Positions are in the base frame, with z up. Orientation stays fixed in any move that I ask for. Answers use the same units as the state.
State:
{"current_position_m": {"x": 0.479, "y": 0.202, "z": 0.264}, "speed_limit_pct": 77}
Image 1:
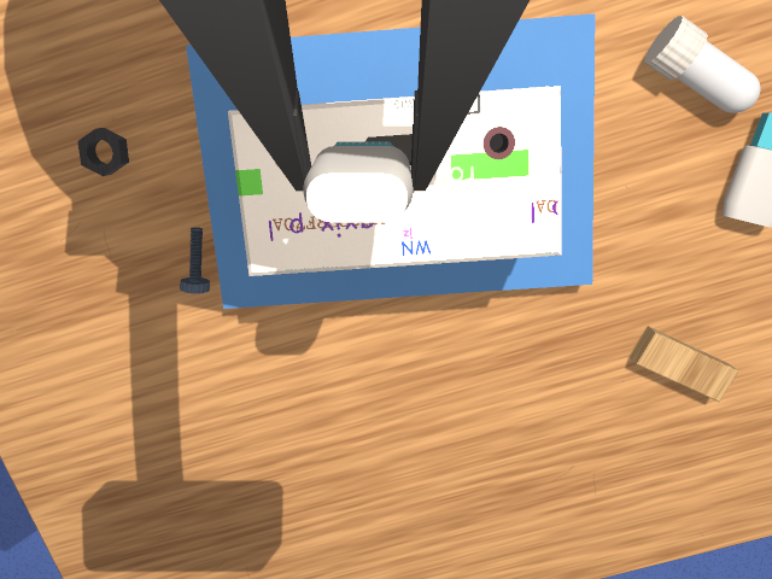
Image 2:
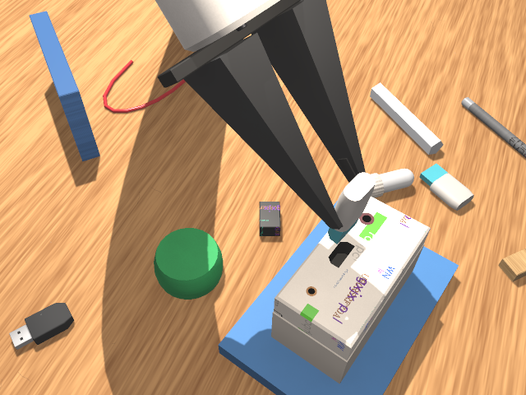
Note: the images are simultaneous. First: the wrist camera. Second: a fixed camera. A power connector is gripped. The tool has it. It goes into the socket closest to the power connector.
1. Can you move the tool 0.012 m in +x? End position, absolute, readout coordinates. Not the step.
{"x": 0.491, "y": 0.202, "z": 0.264}

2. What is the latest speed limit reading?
77%
